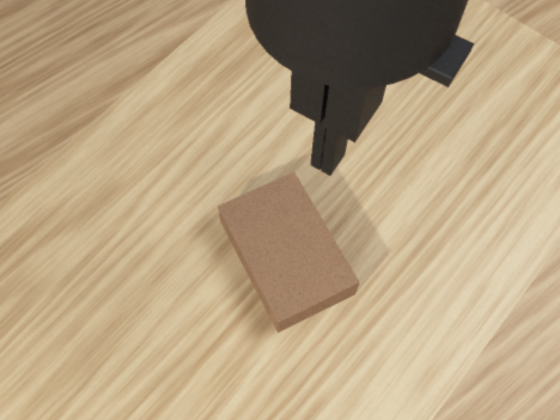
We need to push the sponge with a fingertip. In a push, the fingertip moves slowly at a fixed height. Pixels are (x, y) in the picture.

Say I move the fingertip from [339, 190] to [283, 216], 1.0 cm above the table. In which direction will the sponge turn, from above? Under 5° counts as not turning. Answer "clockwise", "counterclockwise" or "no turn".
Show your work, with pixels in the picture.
In the picture, it goes mostly left.
The center of mass is at [286, 250].
The push's line passes above the center of mass.
Pushing left, above the center of mass, turns it counterclockwise.
Answer: counterclockwise
